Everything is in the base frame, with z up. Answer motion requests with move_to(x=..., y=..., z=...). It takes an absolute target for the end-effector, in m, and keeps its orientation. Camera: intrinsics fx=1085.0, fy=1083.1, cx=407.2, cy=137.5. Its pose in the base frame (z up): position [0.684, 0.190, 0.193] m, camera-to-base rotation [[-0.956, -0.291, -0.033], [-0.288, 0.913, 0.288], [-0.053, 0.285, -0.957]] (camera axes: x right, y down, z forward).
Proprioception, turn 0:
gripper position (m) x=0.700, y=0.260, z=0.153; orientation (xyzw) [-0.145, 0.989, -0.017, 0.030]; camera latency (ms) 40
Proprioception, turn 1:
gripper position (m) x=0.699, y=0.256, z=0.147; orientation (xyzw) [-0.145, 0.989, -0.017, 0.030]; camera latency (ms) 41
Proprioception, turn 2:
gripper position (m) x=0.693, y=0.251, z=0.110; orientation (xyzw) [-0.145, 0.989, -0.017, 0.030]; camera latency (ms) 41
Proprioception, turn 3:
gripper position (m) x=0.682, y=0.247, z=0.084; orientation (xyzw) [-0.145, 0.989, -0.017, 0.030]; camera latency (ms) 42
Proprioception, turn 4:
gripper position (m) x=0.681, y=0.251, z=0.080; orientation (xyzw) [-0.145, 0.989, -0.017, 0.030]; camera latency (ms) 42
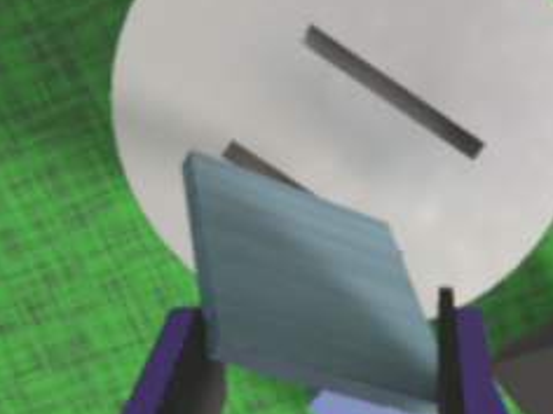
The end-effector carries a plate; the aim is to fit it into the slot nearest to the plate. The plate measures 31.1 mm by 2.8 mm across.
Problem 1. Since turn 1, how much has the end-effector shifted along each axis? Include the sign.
x=-0.018, y=-0.005, z=-0.067

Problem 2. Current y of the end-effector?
0.251
